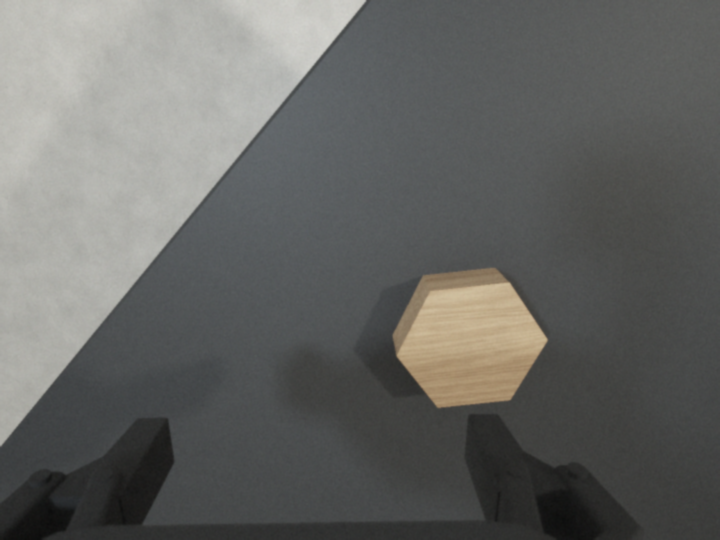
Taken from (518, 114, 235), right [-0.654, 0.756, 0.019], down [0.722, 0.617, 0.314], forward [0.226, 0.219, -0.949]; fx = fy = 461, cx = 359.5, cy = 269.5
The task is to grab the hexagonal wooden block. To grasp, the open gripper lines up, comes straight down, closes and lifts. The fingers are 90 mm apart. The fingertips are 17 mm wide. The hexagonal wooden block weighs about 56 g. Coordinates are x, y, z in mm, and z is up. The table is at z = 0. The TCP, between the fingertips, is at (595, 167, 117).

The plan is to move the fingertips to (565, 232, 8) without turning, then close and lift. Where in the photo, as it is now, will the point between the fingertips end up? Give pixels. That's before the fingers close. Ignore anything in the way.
(459, 333)

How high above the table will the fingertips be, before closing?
8 mm

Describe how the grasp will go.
It's held firmly, and lifts cleanly.
